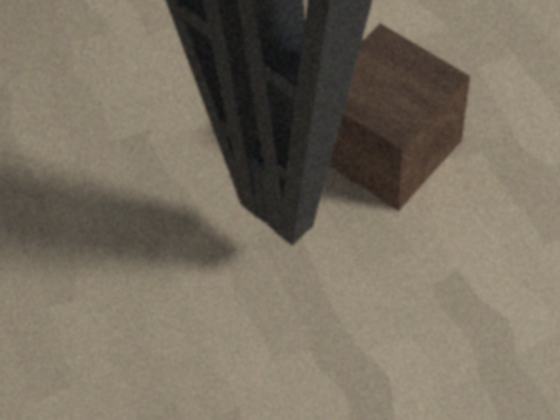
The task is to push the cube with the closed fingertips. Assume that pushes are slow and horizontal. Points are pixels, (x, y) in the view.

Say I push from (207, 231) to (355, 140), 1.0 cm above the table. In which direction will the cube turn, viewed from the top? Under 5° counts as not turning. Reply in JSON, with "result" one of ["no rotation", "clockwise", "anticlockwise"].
{"result": "no rotation"}
